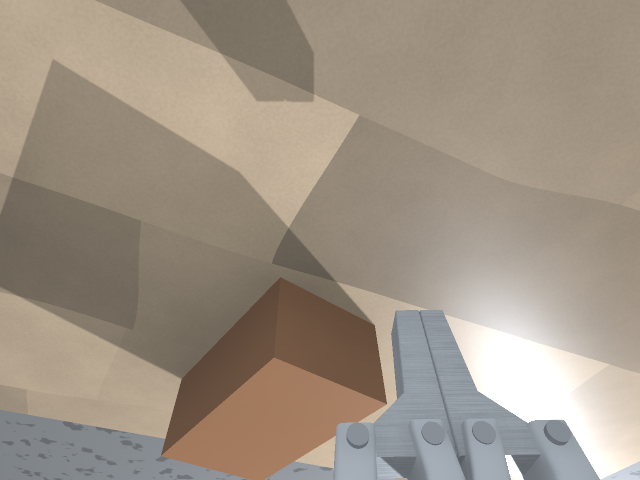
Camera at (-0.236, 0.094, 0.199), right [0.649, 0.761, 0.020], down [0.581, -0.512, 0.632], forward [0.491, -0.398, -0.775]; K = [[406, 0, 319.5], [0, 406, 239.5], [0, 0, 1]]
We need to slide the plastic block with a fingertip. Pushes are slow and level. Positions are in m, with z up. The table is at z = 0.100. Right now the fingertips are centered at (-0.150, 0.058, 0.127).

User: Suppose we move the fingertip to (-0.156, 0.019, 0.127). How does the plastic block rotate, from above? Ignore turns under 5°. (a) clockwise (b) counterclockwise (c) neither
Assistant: b

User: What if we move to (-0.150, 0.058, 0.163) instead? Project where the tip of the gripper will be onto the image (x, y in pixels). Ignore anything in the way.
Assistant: (450, 457)

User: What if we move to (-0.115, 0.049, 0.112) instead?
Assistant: (437, 345)

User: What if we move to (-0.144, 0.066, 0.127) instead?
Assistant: (451, 318)
